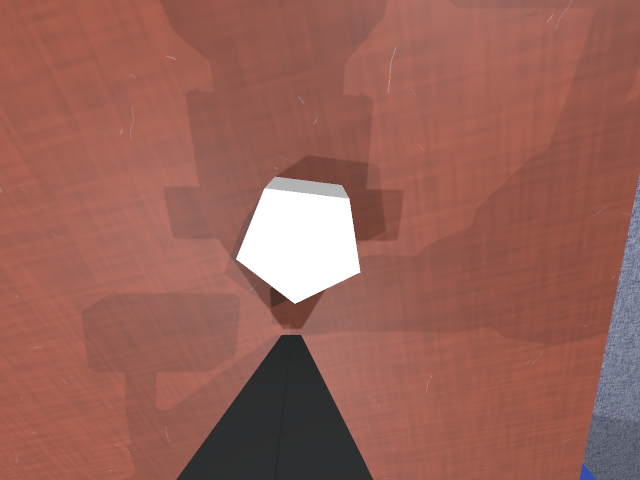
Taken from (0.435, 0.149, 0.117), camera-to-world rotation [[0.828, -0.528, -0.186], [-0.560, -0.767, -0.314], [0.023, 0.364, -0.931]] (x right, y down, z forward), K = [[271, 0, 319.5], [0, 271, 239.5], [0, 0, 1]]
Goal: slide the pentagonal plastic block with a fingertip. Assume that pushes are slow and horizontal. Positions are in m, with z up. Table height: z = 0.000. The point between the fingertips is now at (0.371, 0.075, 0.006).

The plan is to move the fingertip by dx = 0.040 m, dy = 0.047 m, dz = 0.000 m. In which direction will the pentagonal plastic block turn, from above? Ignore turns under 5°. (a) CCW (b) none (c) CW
b

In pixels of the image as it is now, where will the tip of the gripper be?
(302, 225)

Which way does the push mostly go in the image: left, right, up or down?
up
